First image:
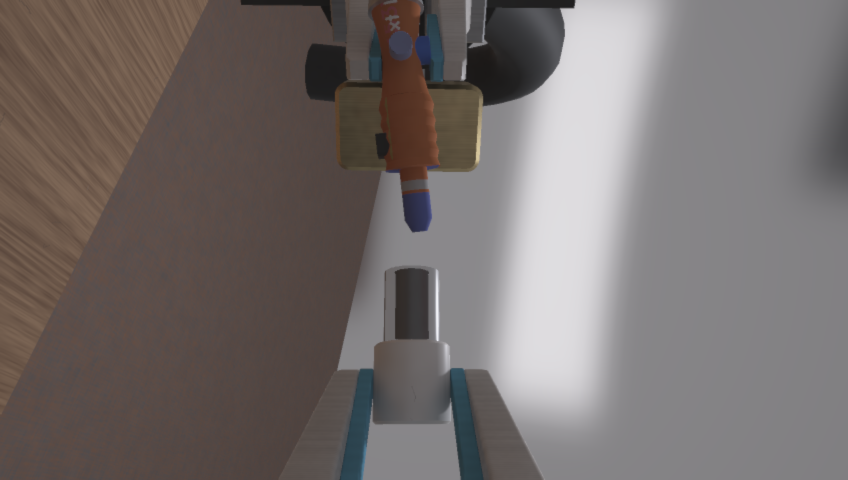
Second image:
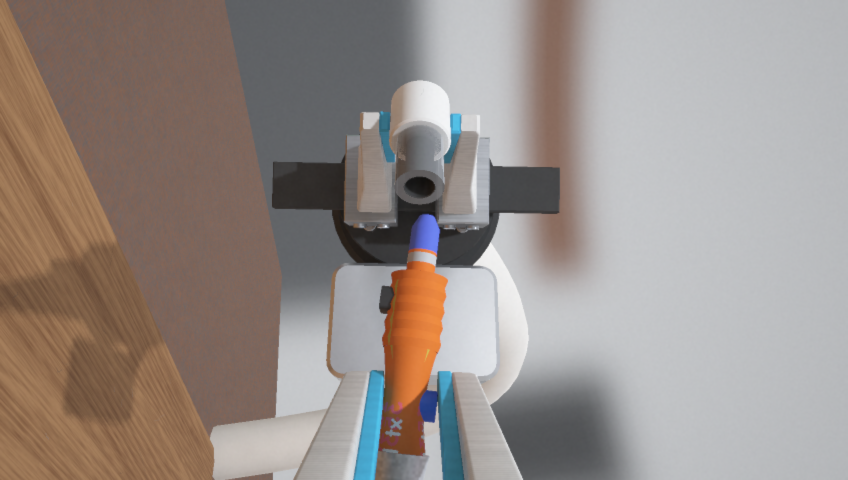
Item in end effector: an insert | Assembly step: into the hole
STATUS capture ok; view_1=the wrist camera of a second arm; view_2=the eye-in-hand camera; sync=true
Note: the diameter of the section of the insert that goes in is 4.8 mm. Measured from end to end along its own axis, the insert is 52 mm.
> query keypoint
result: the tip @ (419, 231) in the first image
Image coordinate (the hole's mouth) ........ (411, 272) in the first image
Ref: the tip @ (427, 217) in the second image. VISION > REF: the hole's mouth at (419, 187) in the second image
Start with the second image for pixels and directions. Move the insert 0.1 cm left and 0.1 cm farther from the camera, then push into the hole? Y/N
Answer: No. Swing the insert's tail end 7° right and 19° closer to the camera, pivoting on its tip. Then make that move, and guide it straight in.
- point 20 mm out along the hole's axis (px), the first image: (412, 166)
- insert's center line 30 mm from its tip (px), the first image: (401, 60)
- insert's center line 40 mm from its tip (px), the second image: (396, 461)
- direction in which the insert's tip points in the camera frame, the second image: [0.12, -0.94, 0.33]
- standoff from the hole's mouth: 0.8 cm
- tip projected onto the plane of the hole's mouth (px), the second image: (427, 185)
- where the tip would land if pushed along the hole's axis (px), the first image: (419, 273)
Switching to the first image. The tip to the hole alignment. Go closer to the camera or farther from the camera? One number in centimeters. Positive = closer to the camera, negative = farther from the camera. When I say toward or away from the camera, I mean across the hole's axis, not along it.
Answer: 0.1
